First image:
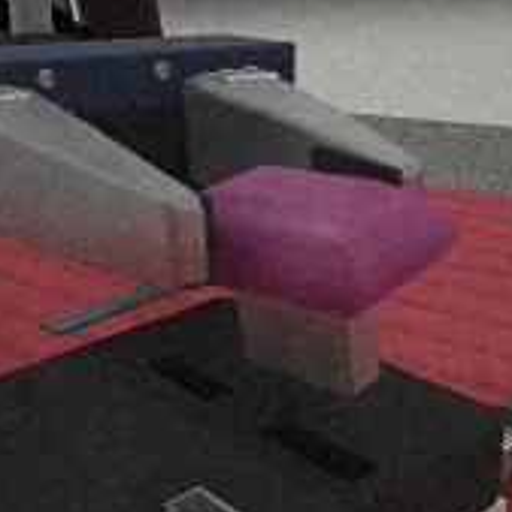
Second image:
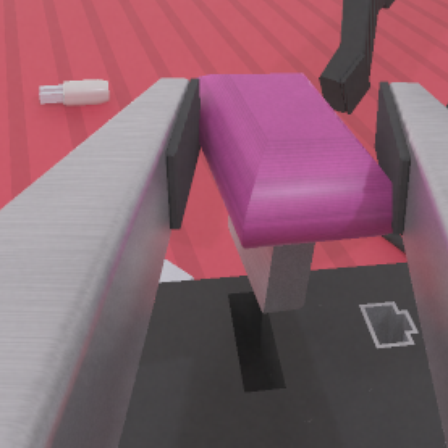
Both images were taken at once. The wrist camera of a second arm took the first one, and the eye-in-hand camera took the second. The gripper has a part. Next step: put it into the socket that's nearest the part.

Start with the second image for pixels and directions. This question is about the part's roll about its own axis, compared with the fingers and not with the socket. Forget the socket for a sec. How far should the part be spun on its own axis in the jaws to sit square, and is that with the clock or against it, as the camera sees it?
19.2 degrees with the clock

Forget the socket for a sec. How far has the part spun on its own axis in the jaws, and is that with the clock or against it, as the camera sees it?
19.2 degrees against the clock

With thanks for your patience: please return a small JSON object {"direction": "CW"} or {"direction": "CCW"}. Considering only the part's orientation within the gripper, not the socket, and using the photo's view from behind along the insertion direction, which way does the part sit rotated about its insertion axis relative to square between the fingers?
{"direction": "CCW"}

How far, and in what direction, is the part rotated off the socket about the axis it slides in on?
7.3 degrees counterclockwise

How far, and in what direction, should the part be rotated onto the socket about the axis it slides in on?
7.3 degrees clockwise

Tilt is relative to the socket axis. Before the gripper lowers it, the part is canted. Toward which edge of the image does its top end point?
Right

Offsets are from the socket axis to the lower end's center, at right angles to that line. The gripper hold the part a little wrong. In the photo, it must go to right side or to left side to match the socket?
Left side

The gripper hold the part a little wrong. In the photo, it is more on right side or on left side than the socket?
Right side
